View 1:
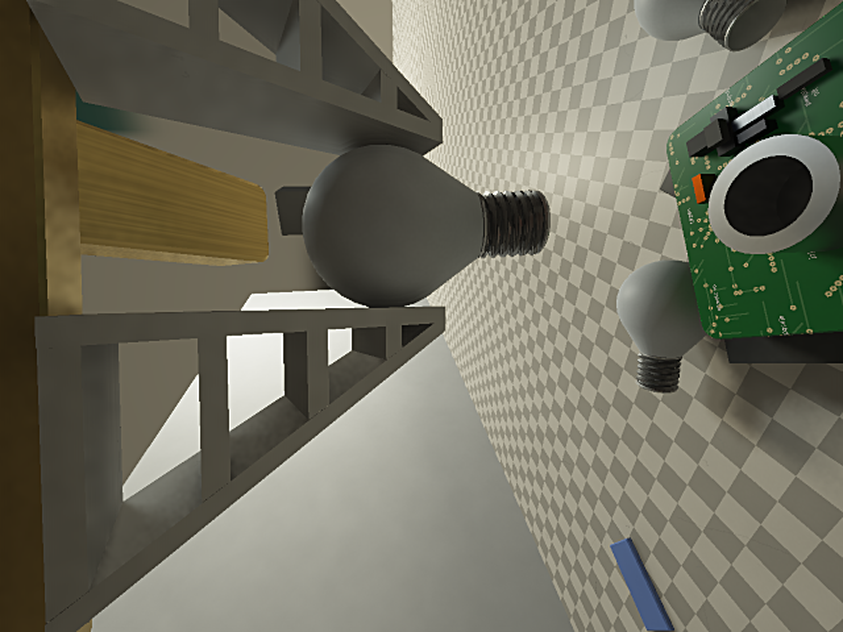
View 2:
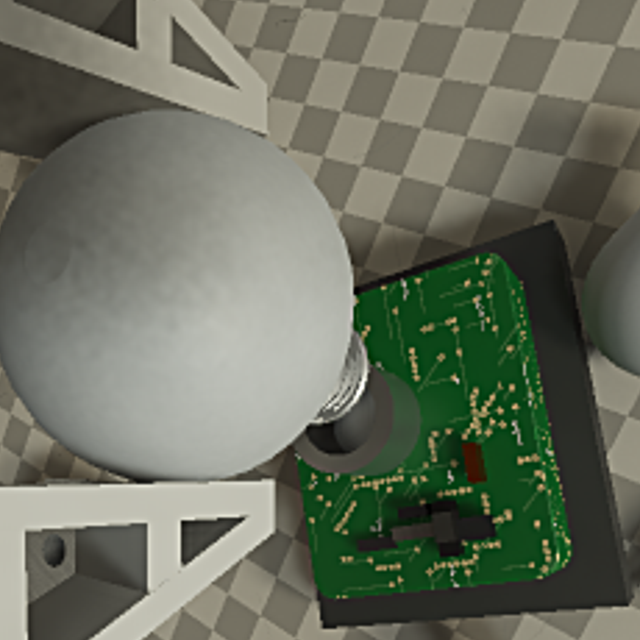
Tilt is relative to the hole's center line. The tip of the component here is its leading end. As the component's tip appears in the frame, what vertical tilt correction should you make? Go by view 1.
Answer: Tip tilted down

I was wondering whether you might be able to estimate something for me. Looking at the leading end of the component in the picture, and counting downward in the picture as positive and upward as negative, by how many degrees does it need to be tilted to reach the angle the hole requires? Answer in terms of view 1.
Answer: +1.7°

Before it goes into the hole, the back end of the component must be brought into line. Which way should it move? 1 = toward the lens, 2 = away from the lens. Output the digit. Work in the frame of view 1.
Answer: 1

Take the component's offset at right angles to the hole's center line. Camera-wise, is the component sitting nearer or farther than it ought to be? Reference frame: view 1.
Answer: farther

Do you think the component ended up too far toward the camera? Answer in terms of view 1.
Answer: No

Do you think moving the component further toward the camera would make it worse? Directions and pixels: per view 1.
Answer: No

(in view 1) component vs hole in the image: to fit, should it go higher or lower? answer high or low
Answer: high

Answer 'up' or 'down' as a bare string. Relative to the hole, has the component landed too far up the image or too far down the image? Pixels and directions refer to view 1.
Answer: down
